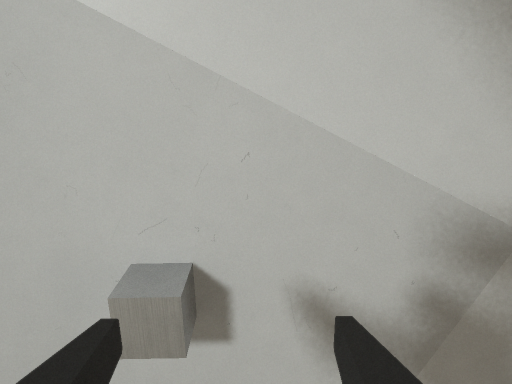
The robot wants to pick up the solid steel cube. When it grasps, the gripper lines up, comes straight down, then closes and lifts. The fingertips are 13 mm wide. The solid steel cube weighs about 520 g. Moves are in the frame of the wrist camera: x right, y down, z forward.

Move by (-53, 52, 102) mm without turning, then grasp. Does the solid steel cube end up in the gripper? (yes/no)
yes

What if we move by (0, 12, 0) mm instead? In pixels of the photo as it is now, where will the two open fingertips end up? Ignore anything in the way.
(120, 372) and (334, 370)
